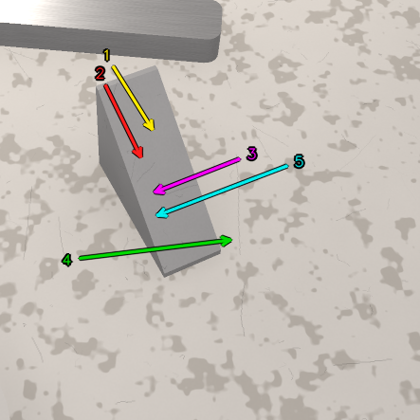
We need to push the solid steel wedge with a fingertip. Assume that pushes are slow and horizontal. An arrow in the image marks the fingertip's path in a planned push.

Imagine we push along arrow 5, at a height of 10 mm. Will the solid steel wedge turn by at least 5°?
Yes.
